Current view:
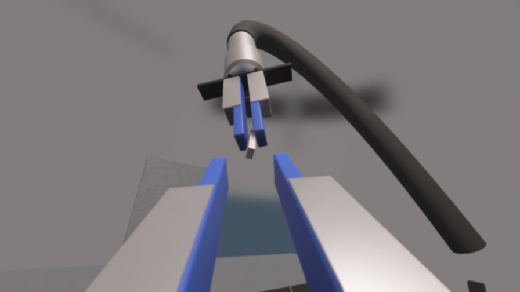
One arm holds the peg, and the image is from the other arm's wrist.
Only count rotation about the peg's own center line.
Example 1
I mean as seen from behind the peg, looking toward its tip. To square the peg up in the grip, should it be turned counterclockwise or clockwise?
Clockwise
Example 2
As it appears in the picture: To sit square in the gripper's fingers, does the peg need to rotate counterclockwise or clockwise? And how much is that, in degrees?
Counterclockwise, 29°
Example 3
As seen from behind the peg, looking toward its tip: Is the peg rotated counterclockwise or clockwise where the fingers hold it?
Counterclockwise
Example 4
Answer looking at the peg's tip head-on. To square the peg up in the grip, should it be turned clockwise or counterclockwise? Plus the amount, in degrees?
Counterclockwise, 29°
